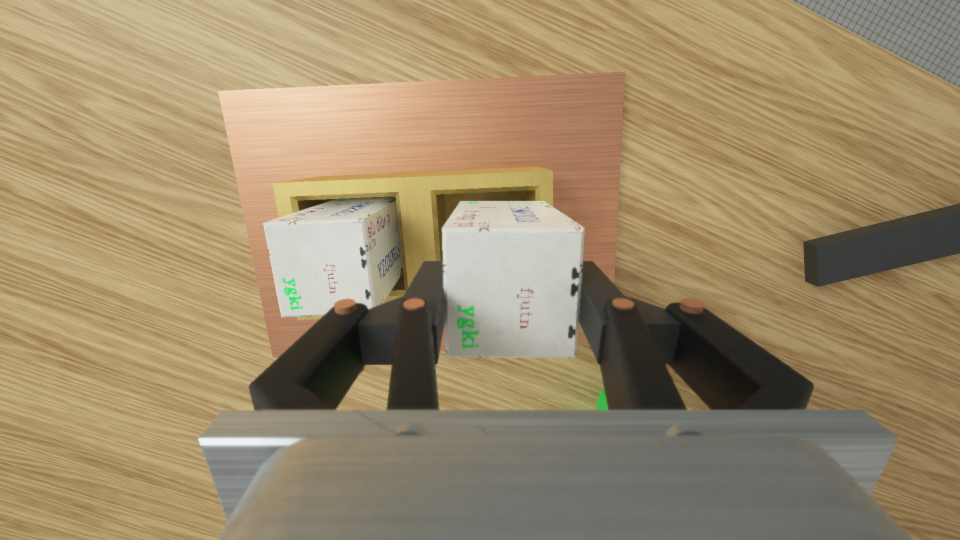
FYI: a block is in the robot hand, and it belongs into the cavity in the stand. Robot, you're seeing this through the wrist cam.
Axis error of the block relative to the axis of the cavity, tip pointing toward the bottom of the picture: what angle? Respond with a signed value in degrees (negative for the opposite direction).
+1

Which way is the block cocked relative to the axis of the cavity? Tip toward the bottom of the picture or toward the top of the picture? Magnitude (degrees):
1° down

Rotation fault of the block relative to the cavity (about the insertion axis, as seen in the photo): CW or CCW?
CW

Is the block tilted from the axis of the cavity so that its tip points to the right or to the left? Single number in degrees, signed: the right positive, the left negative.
+1

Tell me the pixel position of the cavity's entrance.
[487, 241]

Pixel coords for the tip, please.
[501, 241]

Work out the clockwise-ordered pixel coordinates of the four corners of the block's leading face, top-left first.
[462, 203], [541, 203], [538, 278], [463, 278]

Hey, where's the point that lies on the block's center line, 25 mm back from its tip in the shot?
[504, 254]

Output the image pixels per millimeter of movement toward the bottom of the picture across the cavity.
2.2

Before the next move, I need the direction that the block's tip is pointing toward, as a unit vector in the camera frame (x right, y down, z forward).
[0.02, -0.25, 0.97]

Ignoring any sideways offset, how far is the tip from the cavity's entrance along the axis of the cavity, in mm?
Can't tell exactly from nearly end-on: about 0 to 13 mm. A look from the side would help.

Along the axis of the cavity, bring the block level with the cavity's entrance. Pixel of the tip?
[501, 241]

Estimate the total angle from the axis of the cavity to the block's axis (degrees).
2
